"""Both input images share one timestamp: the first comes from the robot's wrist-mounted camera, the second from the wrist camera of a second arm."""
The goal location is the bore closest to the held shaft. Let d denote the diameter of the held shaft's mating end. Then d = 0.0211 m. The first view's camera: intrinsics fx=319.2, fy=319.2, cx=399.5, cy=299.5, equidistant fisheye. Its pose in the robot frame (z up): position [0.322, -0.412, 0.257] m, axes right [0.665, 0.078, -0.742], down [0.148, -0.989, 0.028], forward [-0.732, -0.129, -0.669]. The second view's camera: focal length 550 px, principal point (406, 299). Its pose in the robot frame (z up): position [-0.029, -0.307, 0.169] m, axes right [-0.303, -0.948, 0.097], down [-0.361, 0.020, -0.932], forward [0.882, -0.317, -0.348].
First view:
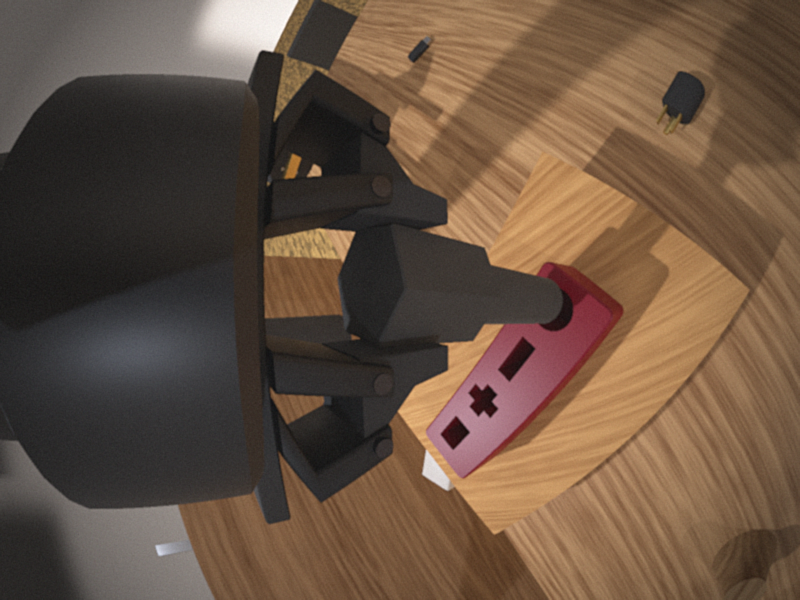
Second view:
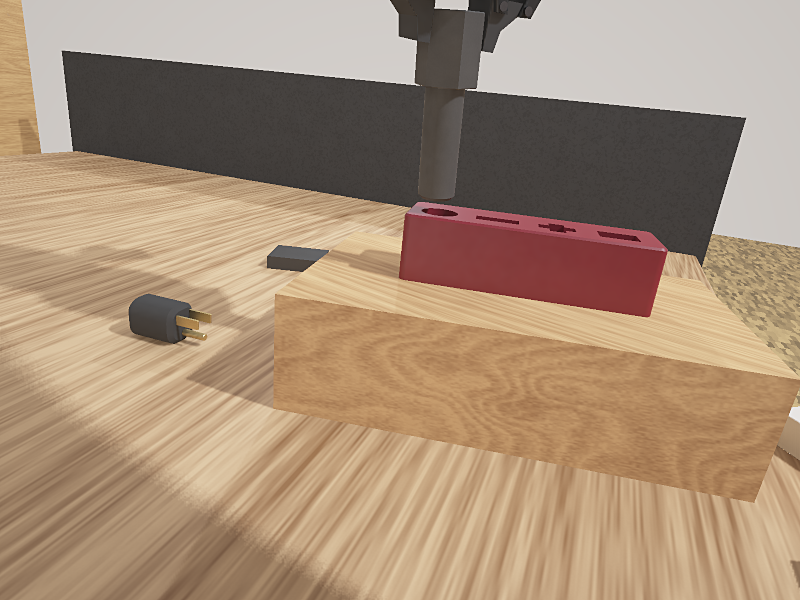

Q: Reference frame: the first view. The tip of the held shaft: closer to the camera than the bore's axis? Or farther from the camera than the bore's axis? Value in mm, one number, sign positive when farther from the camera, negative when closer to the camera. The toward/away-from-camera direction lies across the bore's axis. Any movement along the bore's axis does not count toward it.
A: +1
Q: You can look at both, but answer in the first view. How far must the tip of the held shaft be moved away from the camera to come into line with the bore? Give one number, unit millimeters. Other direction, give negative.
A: -1
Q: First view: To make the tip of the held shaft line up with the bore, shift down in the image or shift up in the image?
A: Down
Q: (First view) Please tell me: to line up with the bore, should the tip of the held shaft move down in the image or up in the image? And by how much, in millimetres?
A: 5 mm down
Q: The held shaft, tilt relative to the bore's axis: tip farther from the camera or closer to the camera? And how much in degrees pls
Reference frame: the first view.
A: 4 deg closer
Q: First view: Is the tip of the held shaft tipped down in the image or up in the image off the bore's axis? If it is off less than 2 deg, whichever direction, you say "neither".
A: Down
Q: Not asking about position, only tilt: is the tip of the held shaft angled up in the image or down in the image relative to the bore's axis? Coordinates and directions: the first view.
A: Down
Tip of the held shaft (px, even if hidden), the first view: (543, 300)
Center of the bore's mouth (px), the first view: (552, 309)
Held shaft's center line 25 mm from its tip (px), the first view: (516, 297)
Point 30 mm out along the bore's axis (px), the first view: (527, 313)
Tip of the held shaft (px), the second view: (435, 197)
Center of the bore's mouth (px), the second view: (439, 212)
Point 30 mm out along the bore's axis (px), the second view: (445, 159)
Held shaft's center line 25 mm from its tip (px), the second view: (439, 153)
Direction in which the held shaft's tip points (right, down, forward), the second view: [-0.06, 0.89, 0.44]
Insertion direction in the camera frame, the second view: [-0.10, 0.93, 0.35]
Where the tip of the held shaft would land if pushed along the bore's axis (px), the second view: (434, 212)
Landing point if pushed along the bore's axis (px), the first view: (550, 300)
